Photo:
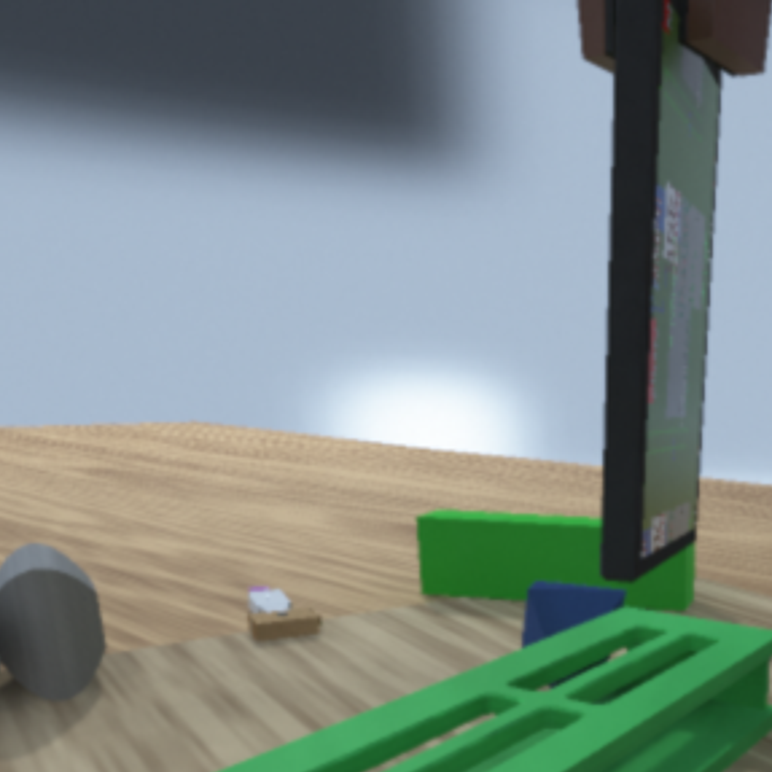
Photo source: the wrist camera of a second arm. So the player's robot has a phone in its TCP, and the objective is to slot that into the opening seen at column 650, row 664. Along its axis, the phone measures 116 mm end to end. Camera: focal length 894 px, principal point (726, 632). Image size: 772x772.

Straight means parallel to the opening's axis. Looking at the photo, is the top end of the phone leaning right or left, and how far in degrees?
Right, 2°

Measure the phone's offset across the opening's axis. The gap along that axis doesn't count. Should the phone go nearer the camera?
No

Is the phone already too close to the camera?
Yes
